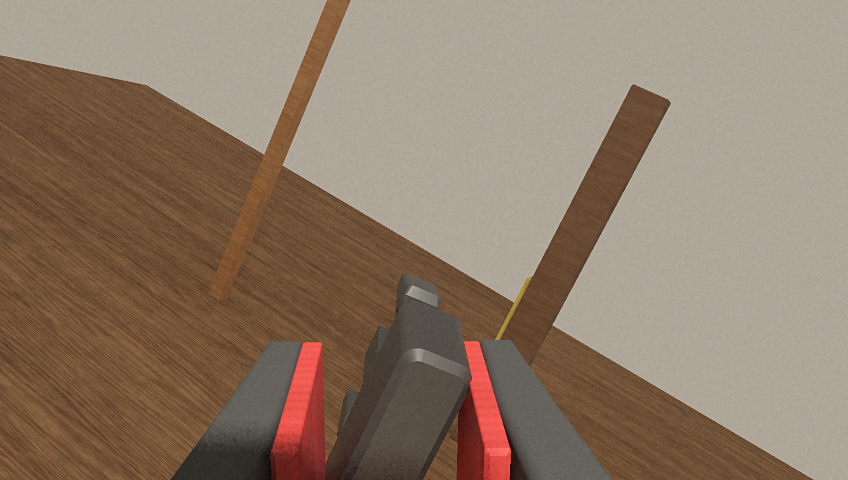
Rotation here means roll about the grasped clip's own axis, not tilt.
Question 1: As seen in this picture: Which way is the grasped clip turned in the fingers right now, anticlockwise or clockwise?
clockwise
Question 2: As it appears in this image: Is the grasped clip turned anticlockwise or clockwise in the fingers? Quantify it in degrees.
24° clockwise
